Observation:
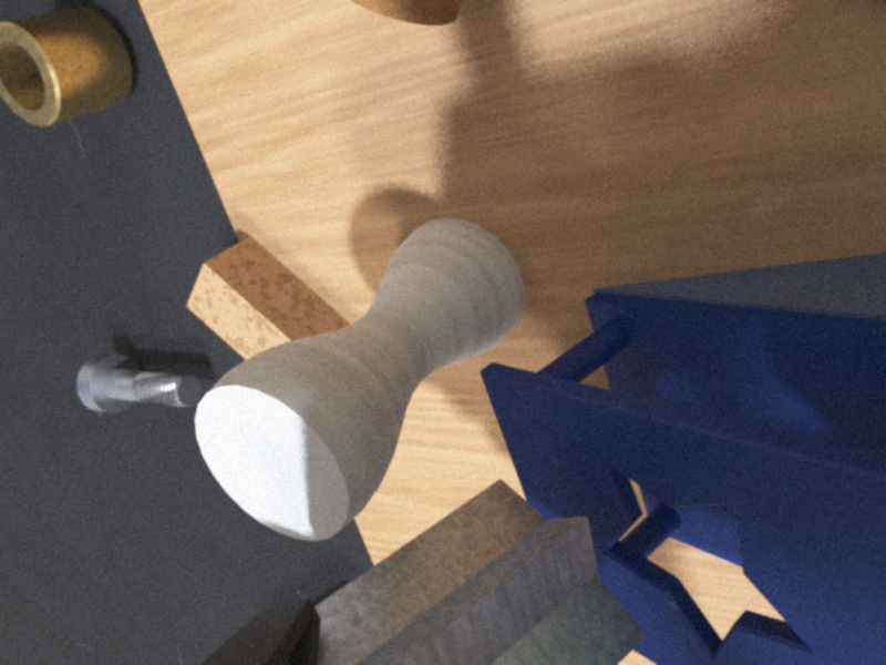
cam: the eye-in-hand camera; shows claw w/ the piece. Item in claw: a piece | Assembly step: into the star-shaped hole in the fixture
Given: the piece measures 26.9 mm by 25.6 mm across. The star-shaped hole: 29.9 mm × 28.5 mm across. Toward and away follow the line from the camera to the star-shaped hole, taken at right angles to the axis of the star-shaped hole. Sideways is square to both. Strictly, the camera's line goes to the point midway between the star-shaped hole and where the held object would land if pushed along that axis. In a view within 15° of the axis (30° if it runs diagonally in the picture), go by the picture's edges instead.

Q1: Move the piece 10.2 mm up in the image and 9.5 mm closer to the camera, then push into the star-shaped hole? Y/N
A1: No. That move goes the wrong way. Tilt the piece's tail end 2 degrees down in the image and 3 degrees farther from the camera, pivoting on its leading end. Shift the piece 10.2 mm down in the image and 9.5 mm closer to the camera. Then guide it straight in.
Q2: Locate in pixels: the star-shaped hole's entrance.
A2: x=685, y=565
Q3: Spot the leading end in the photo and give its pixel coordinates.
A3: x=561, y=566
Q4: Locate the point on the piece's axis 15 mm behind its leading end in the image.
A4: x=477, y=634
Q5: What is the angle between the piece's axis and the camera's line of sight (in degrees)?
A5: 64
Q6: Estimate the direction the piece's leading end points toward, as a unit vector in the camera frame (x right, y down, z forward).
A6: [0.77, -0.42, 0.48]
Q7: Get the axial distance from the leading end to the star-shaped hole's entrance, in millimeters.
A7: 8.5
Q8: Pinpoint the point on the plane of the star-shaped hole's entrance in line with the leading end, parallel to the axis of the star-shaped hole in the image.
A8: x=602, y=529
